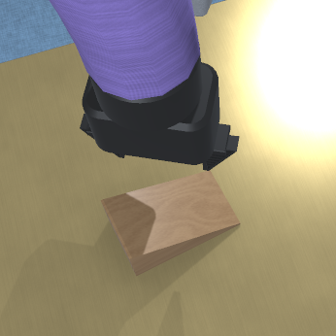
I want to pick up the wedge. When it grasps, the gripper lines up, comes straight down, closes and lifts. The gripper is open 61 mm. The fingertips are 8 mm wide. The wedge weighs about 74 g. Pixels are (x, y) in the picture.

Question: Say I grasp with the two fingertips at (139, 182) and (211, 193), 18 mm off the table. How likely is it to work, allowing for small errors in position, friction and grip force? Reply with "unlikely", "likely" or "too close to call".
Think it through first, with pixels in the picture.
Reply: Way in: clear.
The fingers overlap it by 7 mm from their tips.
They meet a corner or a slope.
That's too steep for friction to hold.
Answer: unlikely
